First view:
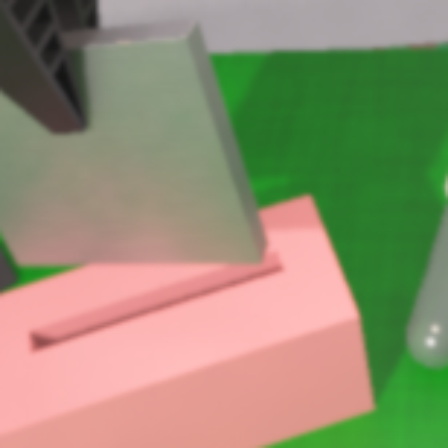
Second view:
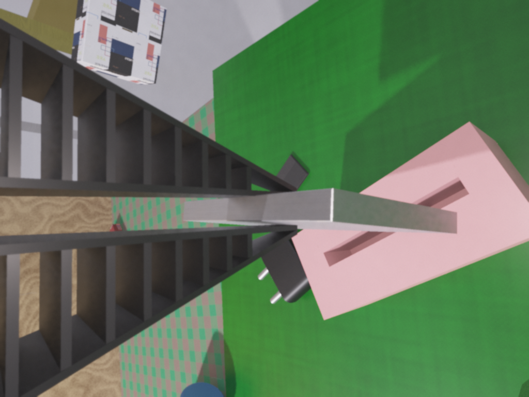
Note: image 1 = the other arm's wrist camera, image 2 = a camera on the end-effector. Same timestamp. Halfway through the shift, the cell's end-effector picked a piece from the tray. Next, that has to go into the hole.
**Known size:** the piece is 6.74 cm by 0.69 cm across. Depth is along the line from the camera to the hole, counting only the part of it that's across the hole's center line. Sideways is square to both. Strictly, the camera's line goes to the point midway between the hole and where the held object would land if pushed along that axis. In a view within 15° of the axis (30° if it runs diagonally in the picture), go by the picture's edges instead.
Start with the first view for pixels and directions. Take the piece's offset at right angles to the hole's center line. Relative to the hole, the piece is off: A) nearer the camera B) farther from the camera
B
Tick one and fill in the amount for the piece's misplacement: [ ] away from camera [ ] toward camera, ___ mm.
Away from camera, 2.5 mm
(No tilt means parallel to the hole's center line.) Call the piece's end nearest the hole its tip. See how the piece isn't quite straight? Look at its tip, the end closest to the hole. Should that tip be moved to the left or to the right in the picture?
Left
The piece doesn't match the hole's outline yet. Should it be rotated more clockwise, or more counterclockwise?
It should be rotated more counterclockwise.
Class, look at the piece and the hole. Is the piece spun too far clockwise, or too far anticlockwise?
clockwise
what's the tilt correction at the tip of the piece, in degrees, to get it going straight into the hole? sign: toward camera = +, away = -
-6°
